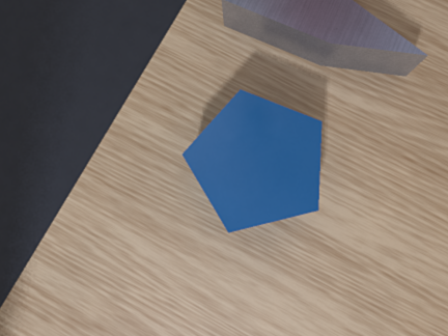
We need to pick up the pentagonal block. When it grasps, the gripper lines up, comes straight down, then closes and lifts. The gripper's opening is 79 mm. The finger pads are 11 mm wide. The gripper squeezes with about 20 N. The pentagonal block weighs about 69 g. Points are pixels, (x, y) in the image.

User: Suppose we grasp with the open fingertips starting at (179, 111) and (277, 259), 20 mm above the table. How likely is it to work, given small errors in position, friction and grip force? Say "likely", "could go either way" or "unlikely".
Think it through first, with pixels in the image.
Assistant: Way in: clear.
The fingers overlap it by 10 mm from their tips.
Width at the pads: 47 mm
Once gripped, the pads press on it about 20° from head-on.
Weight: about 69 g
Center of mass: (257, 165), 16 mm horizontally from the middle of where it's gripped
The pads can hold that.
Answer: likely
